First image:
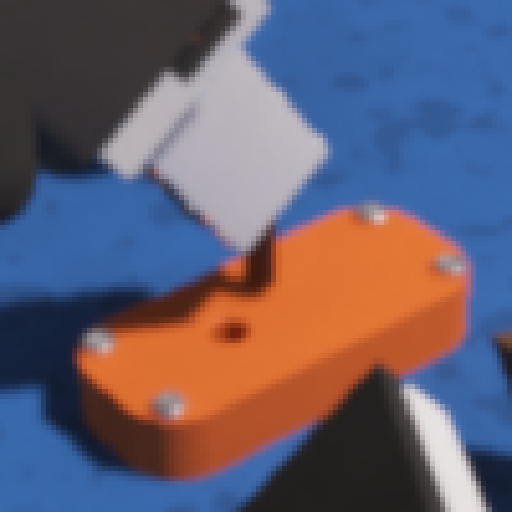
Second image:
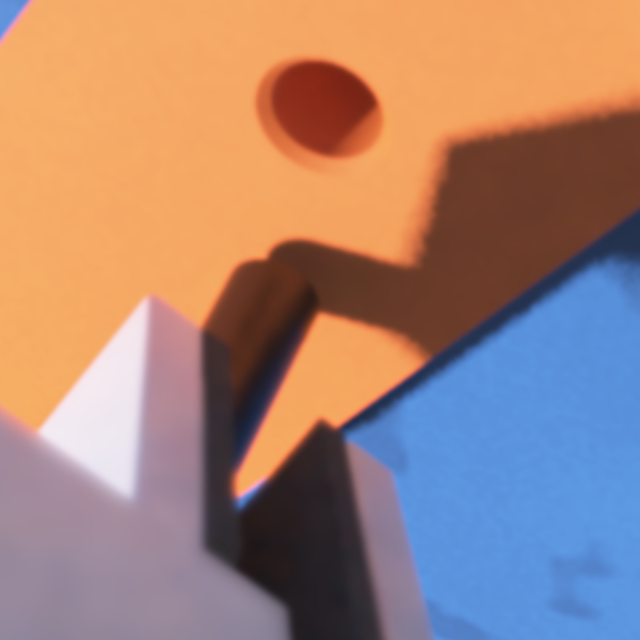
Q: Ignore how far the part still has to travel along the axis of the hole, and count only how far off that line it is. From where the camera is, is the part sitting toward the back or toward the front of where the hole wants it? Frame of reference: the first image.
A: back
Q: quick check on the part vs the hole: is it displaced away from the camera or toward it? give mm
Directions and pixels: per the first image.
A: away from the camera, 10.8 mm
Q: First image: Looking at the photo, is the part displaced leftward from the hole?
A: No
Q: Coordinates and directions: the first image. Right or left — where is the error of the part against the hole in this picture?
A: Right
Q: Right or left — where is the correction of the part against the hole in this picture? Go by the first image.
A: Left
